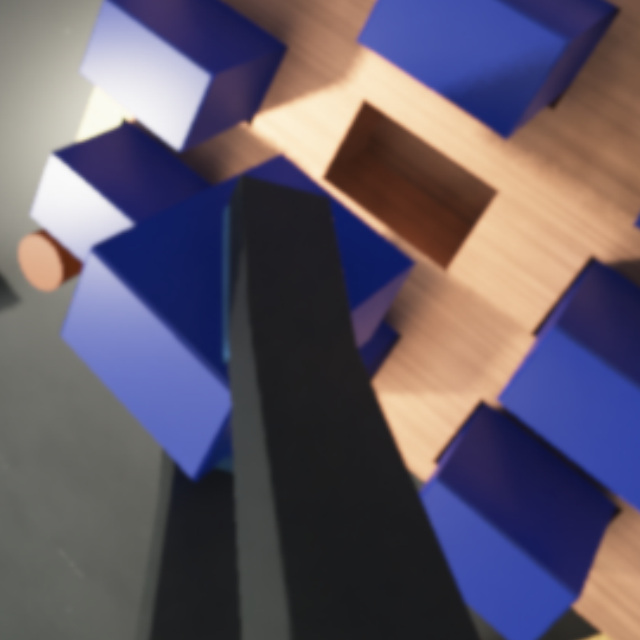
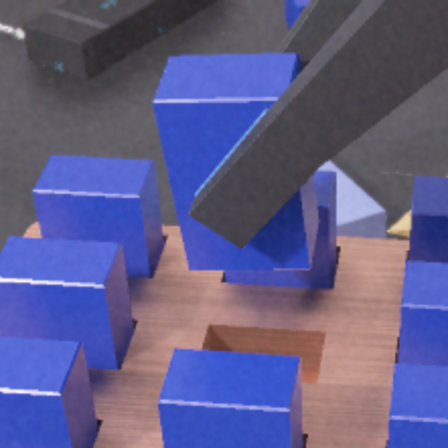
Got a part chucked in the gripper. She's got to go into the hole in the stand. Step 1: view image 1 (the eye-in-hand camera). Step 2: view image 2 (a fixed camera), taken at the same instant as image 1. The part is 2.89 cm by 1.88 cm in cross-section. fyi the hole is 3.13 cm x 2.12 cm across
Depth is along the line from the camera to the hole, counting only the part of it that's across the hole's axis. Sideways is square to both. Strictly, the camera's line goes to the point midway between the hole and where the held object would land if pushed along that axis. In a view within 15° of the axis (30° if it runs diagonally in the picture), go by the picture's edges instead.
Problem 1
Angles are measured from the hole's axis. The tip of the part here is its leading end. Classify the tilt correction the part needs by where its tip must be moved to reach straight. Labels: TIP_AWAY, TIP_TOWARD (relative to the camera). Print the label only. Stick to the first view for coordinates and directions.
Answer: TIP_AWAY

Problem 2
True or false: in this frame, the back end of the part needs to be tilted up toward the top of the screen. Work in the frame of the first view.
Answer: False

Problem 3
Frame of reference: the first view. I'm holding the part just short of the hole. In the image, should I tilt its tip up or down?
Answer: Up

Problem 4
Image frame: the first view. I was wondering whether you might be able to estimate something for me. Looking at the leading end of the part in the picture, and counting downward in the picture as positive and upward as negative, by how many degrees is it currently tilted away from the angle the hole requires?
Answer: +3.4°
